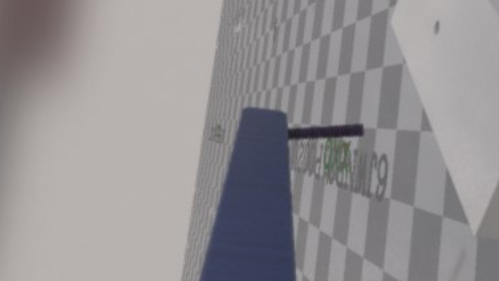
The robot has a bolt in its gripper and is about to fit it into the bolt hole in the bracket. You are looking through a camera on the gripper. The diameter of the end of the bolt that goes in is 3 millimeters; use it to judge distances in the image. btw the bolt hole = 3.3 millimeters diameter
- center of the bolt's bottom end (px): (362, 130)
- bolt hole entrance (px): (436, 27)
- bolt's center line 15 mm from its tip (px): (292, 133)
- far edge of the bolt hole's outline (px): (433, 27)
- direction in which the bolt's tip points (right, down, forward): [0.99, -0.02, 0.14]
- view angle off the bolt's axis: 80 degrees
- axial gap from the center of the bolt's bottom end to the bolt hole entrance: 14.4 mm
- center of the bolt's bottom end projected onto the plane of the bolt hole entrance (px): (425, 137)
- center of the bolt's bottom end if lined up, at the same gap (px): (375, 17)
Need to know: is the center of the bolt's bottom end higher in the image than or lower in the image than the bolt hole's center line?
lower
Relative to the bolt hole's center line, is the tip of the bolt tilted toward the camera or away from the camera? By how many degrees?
toward, 5 degrees
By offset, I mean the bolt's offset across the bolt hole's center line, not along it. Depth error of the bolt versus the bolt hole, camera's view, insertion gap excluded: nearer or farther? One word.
nearer
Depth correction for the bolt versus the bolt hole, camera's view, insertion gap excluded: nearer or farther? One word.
farther
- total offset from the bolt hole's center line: 24.3 mm
